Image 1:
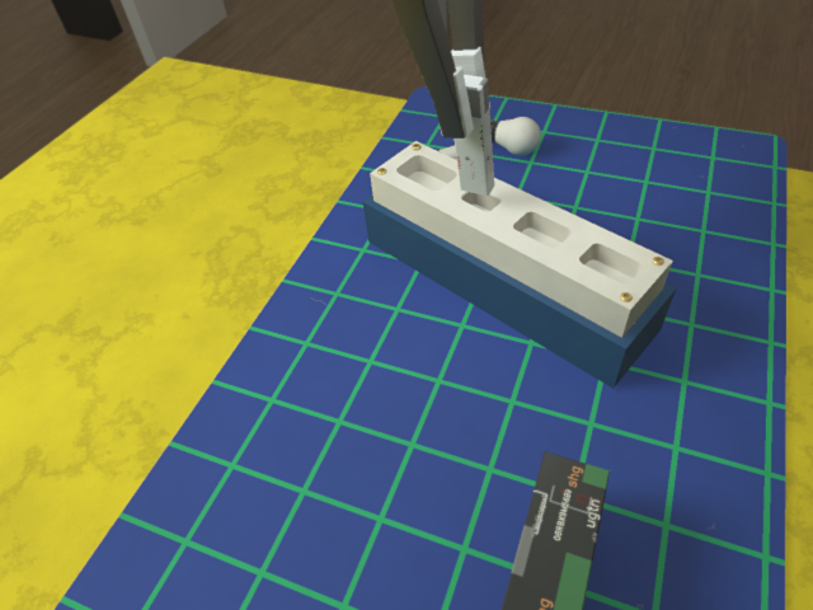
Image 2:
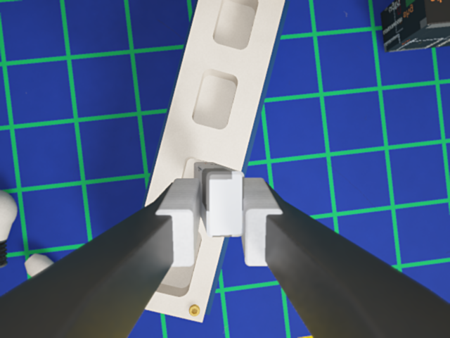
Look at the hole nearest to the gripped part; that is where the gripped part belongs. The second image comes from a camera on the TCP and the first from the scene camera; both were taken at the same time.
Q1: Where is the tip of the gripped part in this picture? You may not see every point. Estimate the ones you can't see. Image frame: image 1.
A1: (477, 188)
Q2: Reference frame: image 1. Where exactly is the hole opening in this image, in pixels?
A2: (480, 199)
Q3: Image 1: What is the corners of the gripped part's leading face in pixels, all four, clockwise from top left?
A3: (467, 180), (493, 186), (487, 196), (461, 190)
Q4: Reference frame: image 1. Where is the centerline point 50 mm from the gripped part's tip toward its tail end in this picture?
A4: (470, 116)
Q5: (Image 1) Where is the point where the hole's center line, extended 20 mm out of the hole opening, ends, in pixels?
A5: (481, 171)
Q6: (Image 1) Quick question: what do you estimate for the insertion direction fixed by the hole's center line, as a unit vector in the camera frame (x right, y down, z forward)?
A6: [0.07, 0.66, 0.75]
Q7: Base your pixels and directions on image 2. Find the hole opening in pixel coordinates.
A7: (194, 179)
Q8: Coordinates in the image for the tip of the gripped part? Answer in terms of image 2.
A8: (204, 180)
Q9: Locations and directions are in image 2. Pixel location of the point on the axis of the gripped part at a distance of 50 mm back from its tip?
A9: (216, 194)
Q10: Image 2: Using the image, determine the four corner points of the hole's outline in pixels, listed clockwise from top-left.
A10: (186, 156), (212, 162), (202, 202), (176, 196)
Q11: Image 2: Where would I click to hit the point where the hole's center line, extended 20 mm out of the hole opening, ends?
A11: (192, 181)
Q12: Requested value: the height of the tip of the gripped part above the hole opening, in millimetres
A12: 12.2 mm
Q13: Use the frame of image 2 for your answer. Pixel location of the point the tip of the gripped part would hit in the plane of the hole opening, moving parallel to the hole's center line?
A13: (204, 179)
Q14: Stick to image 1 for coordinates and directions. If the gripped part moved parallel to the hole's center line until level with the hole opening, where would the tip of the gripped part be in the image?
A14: (477, 204)
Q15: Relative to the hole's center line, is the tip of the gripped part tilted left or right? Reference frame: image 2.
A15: Left
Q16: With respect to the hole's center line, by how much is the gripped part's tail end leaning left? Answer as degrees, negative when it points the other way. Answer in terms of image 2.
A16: -6
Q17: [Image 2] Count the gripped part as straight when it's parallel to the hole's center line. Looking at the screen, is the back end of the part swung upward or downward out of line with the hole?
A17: downward
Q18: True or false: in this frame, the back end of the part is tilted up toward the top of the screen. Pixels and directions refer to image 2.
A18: False
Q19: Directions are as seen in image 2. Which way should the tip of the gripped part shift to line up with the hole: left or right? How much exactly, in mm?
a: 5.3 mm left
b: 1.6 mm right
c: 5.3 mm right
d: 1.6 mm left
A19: a
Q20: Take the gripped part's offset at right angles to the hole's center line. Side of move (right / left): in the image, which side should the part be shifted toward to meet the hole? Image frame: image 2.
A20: Left
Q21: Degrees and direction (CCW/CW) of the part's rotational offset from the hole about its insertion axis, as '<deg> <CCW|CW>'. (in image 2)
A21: 15 CCW
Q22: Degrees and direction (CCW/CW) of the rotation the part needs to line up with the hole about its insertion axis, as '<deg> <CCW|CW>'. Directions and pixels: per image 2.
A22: 15 CW
